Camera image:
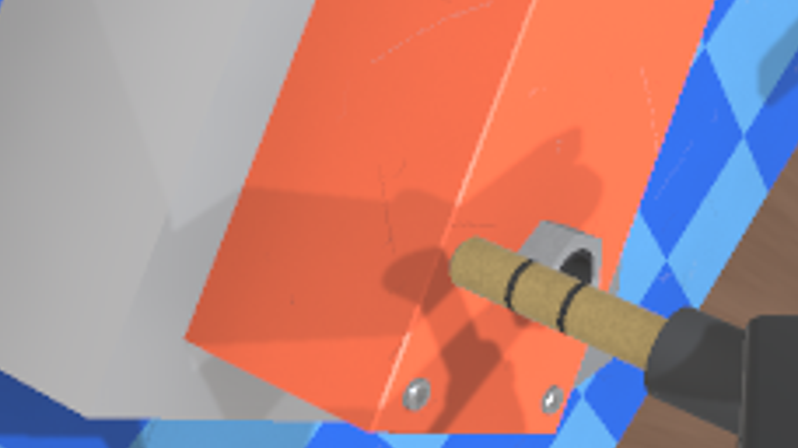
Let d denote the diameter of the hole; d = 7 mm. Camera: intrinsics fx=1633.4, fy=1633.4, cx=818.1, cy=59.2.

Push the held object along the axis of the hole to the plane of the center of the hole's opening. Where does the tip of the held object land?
(453, 255)

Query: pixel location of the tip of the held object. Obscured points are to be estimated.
(461, 258)

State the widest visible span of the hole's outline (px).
52 px

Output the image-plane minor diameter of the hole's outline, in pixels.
26 px

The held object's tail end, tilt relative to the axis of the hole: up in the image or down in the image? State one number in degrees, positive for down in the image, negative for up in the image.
1

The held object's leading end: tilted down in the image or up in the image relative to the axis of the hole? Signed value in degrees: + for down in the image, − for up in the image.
-1

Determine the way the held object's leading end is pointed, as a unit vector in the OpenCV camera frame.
[-0.87, -0.30, 0.39]

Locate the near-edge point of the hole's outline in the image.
(561, 275)

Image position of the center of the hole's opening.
(573, 280)

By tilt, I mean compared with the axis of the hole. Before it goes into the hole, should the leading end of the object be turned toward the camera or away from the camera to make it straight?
away

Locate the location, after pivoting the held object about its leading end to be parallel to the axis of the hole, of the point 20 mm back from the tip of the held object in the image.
(596, 316)

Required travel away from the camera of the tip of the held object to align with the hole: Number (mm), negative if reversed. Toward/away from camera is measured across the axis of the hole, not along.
28.2

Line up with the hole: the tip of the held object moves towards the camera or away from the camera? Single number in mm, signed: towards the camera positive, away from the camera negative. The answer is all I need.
-28.2
